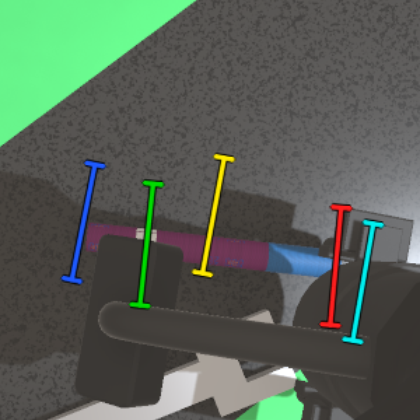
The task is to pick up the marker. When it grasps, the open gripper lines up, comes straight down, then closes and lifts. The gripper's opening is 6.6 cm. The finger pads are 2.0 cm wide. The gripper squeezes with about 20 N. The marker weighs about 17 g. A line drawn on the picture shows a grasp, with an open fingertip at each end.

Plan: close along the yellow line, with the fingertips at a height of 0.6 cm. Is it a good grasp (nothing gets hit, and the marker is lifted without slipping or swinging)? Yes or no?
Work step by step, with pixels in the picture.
Open fingertips: (202, 273) and (224, 157)
Way in: clear.
The fingers overlap it by 1.0 cm from their tips.
Width at the pads: 1.5 cm
Once gripped, the pads press on it head-on.
Weight: about 17 g
Center of mass: (213, 250), 0.3 cm horizontally from the middle of where it's gripped
The pads can hold that.
Answer: Yes
